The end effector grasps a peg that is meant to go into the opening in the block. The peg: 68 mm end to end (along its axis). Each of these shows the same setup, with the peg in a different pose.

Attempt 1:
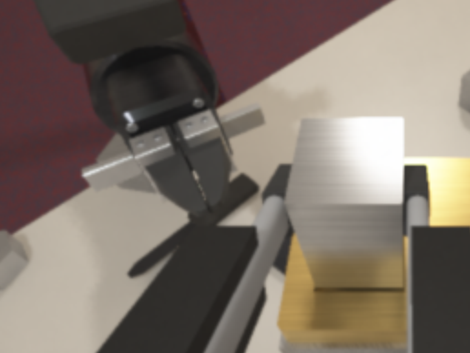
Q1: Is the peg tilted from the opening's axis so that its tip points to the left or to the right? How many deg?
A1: 0 degrees
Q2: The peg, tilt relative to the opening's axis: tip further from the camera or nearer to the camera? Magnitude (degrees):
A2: 0 degrees
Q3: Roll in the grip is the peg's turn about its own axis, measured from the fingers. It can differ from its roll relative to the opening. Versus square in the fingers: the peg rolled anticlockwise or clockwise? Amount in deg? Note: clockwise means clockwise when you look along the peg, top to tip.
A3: 0 degrees
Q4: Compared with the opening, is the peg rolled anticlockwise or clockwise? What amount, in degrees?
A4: 0 degrees
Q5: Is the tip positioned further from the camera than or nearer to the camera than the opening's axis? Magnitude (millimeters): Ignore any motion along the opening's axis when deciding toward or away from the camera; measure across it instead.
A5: 0 mm
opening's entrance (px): (362, 250)

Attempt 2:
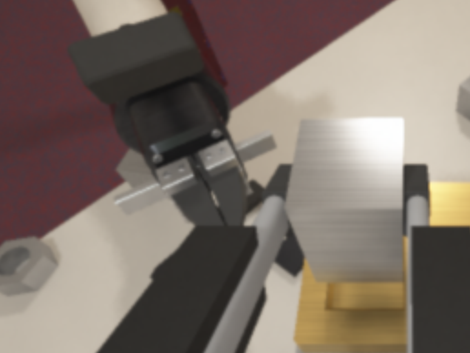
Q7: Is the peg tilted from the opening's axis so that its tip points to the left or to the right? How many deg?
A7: 0 degrees
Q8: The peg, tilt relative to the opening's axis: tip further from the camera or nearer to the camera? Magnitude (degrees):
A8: 0 degrees
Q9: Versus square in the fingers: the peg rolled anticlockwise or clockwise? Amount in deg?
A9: 0 degrees
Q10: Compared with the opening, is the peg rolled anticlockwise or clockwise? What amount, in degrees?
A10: 0 degrees
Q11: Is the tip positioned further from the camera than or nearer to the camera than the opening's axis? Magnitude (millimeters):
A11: 0 mm
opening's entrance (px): (367, 271)

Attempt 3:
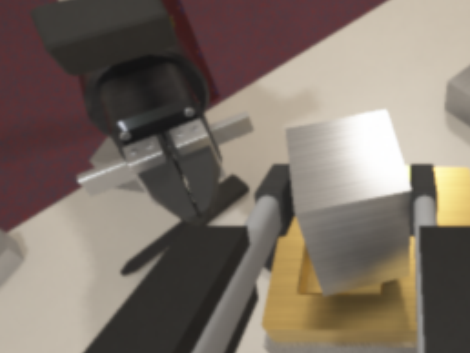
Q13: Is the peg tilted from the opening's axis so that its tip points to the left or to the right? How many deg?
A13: right, 1 degree
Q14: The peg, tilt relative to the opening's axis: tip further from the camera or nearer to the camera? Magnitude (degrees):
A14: nearer, 1 degree
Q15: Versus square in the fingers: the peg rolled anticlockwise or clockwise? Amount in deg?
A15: anticlockwise, 14 degrees
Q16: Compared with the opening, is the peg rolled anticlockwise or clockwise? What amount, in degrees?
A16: anticlockwise, 14 degrees
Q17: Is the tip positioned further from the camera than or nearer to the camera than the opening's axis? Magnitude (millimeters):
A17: nearer, 7 mm
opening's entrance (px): (343, 254)

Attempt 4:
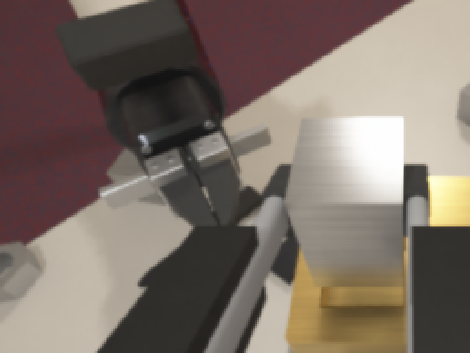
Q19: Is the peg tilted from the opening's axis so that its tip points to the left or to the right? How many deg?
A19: 0 degrees
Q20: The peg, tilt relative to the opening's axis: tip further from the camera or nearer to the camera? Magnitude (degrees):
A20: 0 degrees
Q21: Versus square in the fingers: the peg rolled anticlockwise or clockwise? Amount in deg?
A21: 0 degrees
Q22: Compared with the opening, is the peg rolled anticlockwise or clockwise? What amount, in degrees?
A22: 0 degrees
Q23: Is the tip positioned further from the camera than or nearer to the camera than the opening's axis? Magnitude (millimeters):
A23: 0 mm
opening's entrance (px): (364, 266)
